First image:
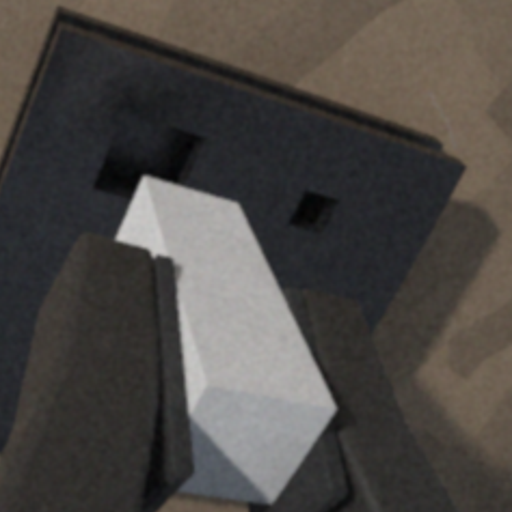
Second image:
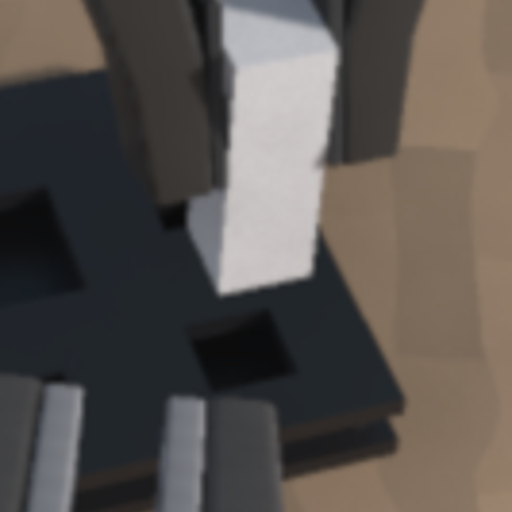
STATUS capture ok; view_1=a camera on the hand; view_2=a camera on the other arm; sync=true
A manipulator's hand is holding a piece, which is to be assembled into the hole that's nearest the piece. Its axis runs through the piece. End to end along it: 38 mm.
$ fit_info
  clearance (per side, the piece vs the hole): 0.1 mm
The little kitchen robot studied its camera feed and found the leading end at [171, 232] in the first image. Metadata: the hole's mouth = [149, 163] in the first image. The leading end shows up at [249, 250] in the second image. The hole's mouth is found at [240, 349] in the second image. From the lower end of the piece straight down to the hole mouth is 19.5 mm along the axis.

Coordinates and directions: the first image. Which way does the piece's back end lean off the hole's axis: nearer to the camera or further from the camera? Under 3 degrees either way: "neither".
neither

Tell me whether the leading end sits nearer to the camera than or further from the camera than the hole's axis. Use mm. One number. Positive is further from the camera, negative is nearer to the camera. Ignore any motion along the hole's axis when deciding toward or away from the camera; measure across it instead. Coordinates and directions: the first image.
0.0

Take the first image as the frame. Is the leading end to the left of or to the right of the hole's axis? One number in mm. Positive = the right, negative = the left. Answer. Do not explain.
0.0
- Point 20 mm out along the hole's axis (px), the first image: [172, 234]
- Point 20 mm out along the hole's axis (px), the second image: [249, 248]
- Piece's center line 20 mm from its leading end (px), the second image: [259, 137]
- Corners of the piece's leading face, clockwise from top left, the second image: [188, 227], [277, 209], [310, 274], [219, 294]
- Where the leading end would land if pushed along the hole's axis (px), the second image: [240, 349]
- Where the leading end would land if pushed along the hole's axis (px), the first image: [149, 163]
